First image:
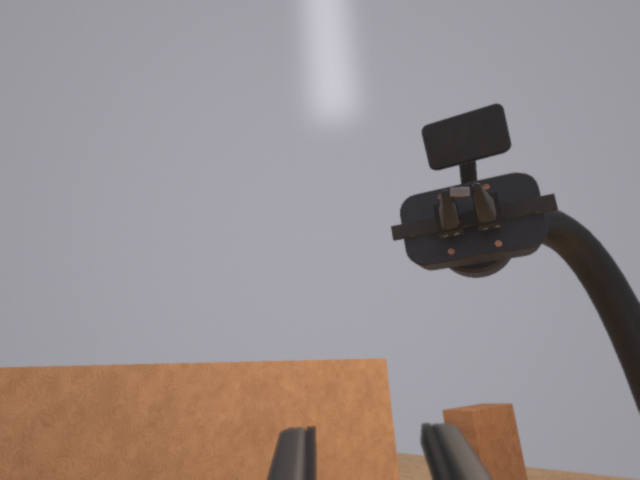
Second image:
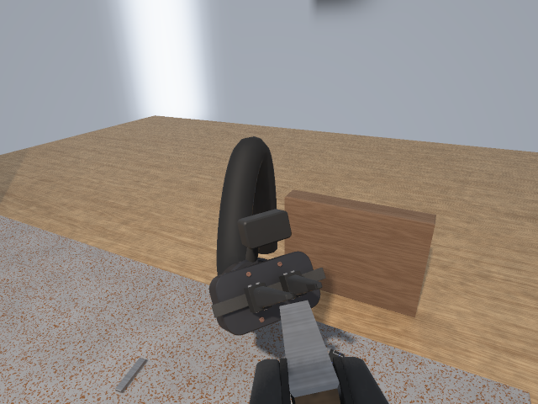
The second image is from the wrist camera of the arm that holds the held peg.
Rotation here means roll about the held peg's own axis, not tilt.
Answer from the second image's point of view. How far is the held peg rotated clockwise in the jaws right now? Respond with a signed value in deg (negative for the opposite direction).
-11
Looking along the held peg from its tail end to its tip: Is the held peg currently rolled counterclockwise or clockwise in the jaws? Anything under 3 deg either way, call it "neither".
counterclockwise
